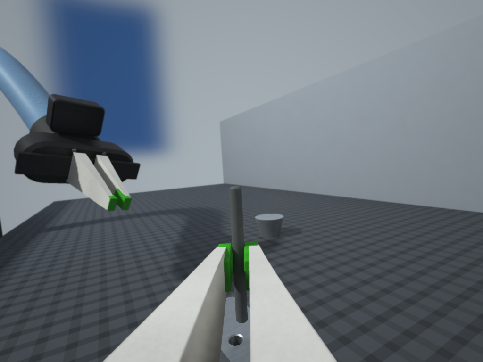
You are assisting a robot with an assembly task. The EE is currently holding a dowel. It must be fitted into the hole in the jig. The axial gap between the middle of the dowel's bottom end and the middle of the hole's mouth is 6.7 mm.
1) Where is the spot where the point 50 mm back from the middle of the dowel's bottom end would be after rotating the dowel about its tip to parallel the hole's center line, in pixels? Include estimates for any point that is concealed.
x=236, y=229

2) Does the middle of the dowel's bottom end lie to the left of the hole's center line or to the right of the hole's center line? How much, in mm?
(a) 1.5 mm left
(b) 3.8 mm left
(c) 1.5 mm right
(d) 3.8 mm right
d

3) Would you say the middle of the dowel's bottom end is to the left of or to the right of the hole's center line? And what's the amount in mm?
Right, 3.8 mm

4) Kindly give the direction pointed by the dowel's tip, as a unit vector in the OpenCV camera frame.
[0.05, 0.99, 0.09]

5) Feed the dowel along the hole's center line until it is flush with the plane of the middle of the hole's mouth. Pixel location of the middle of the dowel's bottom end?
x=242, y=332

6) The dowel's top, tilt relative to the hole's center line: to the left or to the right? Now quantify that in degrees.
Right, 1°

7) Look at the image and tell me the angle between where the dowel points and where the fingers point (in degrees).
89°

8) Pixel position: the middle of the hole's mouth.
x=235, y=339

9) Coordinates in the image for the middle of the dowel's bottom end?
x=241, y=320

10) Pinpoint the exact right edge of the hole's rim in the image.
x=242, y=338

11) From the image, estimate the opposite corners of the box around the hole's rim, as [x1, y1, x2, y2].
[229, 334, 242, 344]

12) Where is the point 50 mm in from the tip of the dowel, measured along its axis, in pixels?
x=237, y=229

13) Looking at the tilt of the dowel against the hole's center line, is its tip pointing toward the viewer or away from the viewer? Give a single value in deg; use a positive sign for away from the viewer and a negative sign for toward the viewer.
+1

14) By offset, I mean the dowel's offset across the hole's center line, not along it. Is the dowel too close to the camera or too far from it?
Too far
